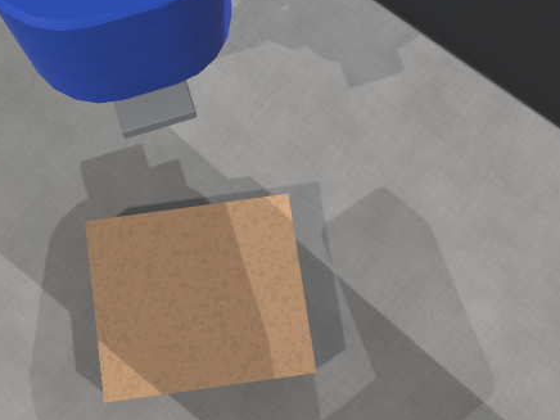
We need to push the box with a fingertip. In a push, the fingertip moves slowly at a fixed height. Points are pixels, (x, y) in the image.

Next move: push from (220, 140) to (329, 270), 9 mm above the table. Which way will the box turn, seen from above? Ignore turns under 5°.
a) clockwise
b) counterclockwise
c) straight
a
